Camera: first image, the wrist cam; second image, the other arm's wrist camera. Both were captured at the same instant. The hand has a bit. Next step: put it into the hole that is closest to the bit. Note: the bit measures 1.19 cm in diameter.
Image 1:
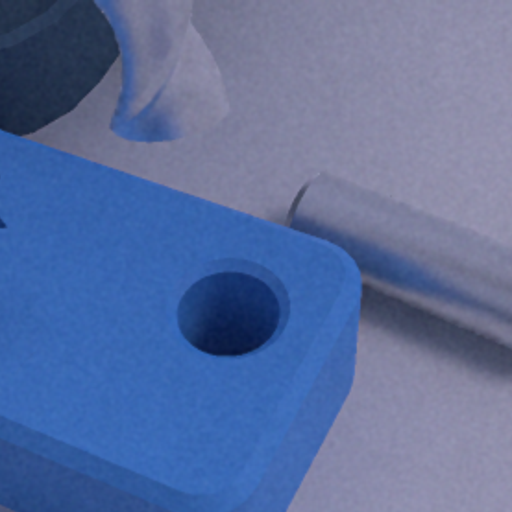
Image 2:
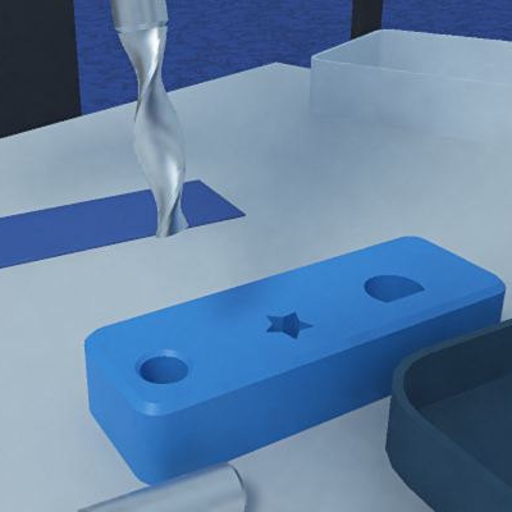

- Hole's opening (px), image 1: [227, 308]
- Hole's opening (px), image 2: [163, 366]

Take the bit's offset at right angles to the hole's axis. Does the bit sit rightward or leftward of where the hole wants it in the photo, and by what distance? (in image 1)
Leftward, 4.9 mm

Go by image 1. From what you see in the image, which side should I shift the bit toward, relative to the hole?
The right
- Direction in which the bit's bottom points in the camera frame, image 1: [0.28, 0.28, 0.92]

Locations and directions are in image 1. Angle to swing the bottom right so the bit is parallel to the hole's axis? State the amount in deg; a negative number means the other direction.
-5
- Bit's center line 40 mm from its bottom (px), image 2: [146, 59]
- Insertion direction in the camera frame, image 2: [0.04, 0.92, 0.40]
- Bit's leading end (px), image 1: [169, 116]
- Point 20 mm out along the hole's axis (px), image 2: [161, 295]

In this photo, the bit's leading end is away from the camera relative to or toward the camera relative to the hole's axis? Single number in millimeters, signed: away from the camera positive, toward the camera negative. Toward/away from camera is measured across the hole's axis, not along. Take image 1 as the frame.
+0.4

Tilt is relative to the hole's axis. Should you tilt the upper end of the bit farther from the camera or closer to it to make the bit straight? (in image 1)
farther

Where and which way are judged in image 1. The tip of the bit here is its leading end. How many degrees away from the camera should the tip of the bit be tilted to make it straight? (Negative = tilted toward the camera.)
-12°
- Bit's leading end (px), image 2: [172, 230]
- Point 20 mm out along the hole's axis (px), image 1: [223, 206]
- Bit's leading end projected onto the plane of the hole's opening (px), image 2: [175, 357]
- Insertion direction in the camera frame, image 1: [0.19, 0.47, 0.86]
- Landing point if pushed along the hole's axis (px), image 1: [186, 308]
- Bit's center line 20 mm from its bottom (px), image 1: [139, 11]
